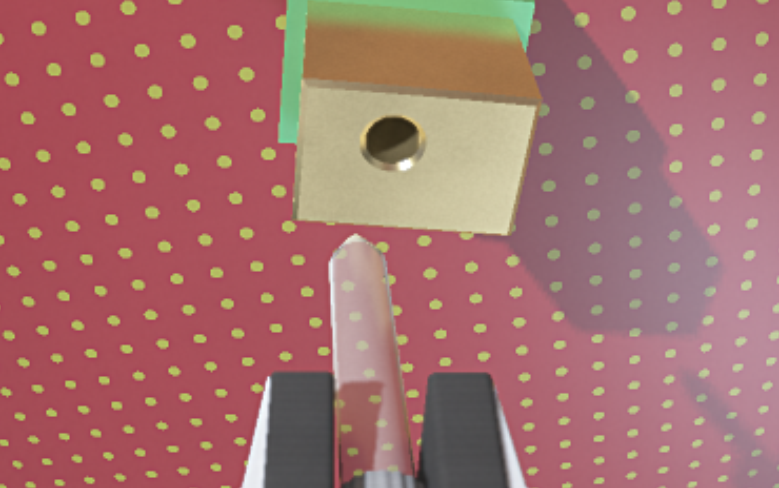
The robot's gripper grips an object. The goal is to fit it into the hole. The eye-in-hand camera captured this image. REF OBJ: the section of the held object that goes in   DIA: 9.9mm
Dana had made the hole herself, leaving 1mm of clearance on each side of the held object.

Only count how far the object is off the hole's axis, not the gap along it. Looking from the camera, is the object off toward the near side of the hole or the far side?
Near side
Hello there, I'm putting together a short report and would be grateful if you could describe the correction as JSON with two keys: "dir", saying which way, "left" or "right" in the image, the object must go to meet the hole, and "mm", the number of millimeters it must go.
{"dir": "right", "mm": 8}
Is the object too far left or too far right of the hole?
left
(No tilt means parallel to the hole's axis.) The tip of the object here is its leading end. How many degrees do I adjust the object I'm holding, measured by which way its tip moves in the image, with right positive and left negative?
2°
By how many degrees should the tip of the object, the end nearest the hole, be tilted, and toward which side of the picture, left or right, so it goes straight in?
2° to the right
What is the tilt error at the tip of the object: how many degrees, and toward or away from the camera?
7° away from the camera
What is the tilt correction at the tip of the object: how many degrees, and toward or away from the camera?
7° toward the camera
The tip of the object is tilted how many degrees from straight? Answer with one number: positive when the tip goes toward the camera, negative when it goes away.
-7°
